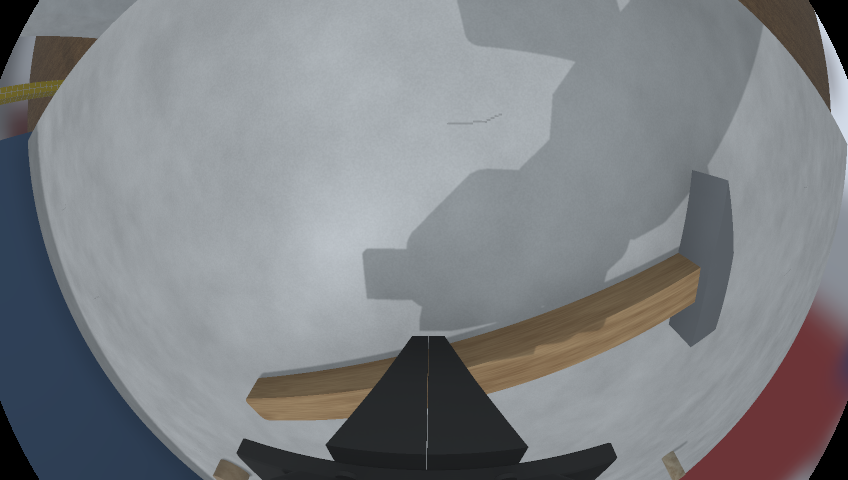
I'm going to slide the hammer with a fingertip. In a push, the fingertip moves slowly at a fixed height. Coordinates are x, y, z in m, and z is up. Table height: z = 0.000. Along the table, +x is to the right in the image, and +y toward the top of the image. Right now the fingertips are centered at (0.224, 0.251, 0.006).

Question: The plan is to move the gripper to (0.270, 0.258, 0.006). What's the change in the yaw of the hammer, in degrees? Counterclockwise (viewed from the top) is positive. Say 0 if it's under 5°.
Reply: 0
